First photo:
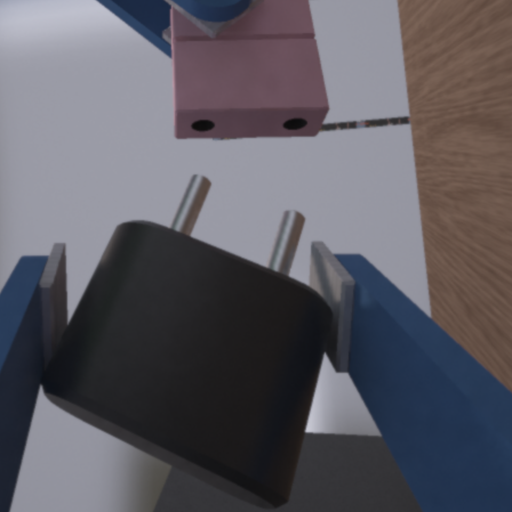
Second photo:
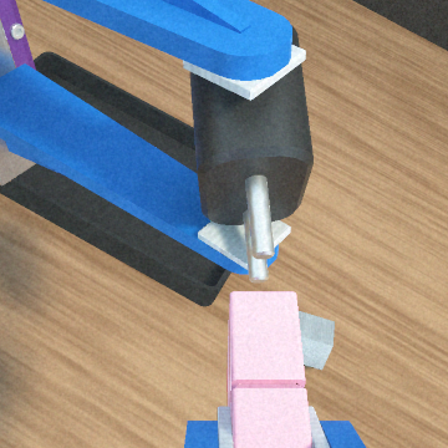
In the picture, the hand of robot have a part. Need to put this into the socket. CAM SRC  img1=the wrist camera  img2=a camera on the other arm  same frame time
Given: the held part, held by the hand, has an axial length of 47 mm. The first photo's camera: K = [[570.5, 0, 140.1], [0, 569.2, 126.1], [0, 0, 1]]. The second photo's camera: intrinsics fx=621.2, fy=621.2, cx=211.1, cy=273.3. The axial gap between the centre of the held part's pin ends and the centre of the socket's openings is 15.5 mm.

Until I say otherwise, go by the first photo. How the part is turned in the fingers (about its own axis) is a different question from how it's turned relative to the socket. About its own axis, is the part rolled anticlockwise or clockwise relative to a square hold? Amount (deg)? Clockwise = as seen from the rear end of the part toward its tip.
clockwise, 1 deg
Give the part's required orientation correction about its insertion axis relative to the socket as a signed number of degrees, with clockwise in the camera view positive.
-2°
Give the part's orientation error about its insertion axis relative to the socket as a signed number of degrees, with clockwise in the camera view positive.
2°
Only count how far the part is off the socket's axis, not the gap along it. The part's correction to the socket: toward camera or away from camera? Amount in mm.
Toward camera, 1.0 mm.
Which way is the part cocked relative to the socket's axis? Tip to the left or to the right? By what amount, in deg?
right, 22 deg
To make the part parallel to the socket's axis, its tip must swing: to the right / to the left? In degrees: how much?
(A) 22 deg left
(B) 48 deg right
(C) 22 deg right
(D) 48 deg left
A
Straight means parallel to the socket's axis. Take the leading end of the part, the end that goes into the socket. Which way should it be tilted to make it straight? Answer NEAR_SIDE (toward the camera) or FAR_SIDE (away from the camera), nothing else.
NEAR_SIDE
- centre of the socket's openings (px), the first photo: (248, 124)
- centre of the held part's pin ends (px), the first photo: (247, 196)
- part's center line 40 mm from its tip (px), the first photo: (171, 401)
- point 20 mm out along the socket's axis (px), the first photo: (258, 215)
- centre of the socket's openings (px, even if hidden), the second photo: (258, 337)
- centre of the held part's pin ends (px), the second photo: (261, 270)
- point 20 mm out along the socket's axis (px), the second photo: (253, 258)
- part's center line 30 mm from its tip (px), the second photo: (248, 139)
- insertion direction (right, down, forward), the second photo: [0.00, 0.79, -0.62]
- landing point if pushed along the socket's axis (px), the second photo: (265, 332)
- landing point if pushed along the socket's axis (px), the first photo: (240, 128)
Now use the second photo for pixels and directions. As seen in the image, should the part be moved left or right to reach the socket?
Left
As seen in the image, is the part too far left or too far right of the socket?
Too far right
